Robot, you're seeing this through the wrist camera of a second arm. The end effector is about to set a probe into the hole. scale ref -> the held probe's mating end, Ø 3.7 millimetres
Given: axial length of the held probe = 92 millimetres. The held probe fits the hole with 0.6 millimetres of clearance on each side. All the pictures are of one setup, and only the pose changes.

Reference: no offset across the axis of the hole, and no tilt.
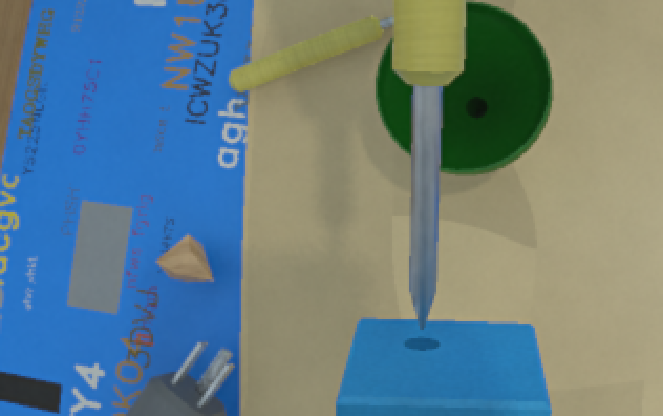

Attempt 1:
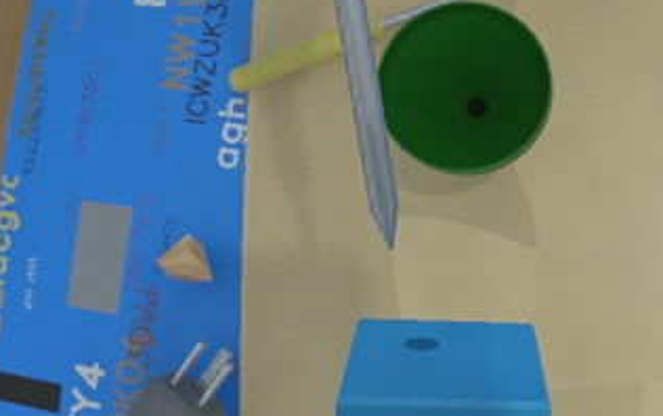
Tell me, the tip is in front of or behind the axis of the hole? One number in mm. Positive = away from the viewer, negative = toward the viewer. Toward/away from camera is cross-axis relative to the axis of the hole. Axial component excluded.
-4
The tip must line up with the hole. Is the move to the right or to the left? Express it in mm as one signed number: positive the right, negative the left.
4
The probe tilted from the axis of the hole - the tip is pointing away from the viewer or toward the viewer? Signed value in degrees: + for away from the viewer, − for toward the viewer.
-1
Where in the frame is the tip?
(391,248)
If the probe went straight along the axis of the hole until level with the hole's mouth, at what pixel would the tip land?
(390,353)
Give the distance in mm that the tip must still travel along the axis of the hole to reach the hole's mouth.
15 mm

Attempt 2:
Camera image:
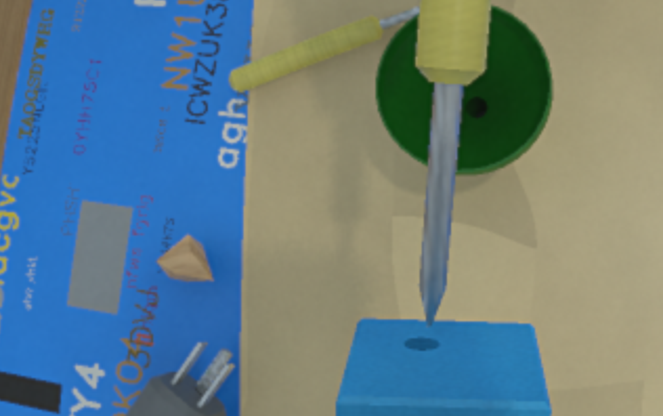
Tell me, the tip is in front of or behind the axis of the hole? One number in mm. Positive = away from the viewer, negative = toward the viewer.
1
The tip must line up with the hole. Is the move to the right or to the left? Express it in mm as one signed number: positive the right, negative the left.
-1
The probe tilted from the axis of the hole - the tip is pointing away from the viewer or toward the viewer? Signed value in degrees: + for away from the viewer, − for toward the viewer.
-3
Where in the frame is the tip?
(429,326)
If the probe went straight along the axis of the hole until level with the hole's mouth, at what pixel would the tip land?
(429,341)
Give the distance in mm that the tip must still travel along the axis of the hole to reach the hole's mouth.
2 mm

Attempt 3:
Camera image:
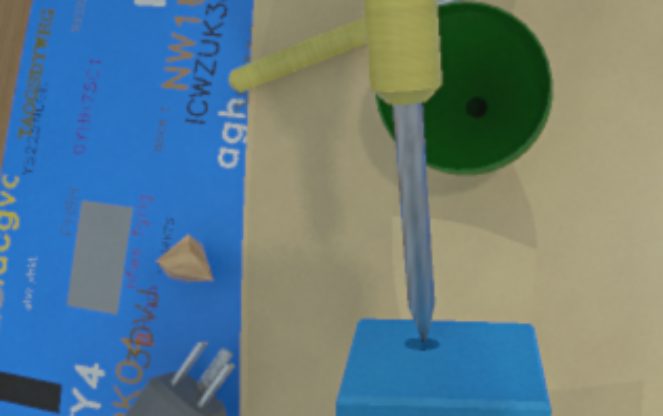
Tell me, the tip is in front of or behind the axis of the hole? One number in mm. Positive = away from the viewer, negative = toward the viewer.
0
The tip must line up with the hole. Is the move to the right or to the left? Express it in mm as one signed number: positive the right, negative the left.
0
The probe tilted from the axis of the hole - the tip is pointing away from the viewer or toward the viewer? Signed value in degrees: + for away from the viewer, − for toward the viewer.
2
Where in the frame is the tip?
(424,342)
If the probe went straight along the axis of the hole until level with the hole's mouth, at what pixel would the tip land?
(424,343)
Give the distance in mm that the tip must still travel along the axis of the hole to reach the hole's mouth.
0 mm

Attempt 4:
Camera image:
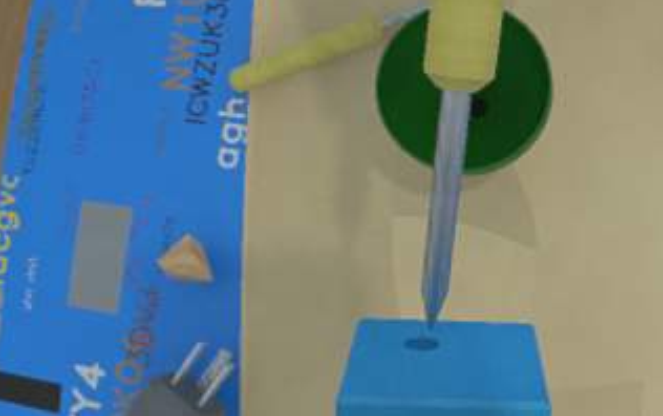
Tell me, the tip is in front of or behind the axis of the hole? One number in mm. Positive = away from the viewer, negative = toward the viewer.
1
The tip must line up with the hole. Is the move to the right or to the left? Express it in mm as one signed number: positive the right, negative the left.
-1
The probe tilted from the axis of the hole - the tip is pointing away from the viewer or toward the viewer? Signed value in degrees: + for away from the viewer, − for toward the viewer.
2
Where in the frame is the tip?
(430,329)
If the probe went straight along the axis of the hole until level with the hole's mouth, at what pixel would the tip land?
(430,341)
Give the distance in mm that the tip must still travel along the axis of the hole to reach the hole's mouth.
2 mm

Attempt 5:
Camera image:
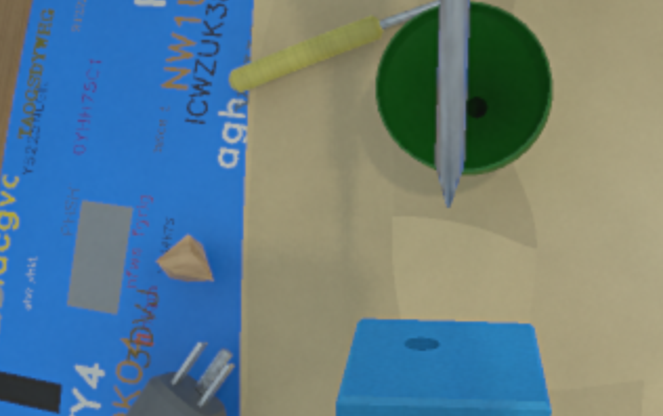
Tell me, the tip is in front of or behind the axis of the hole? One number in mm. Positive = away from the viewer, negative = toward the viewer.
0
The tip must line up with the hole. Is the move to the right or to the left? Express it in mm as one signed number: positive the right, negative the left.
-3
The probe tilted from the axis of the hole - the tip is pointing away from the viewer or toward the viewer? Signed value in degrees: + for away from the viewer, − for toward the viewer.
0
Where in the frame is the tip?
(448,207)
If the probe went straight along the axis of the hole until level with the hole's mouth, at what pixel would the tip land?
(444,344)
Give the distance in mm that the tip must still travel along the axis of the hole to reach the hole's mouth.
20 mm

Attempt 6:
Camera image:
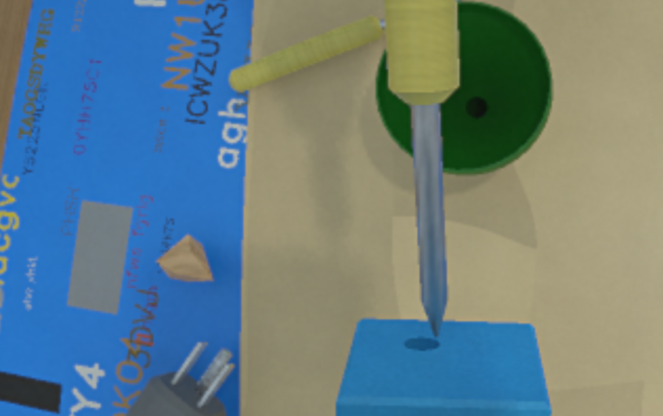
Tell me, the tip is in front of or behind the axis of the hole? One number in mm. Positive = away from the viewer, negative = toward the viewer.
3
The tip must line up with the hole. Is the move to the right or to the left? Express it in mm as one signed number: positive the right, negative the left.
-2
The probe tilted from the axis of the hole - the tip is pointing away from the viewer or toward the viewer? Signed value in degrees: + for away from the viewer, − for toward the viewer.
5
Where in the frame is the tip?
(436,336)
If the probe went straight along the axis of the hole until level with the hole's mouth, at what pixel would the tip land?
(436,337)
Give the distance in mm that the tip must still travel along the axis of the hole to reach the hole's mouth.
0 mm
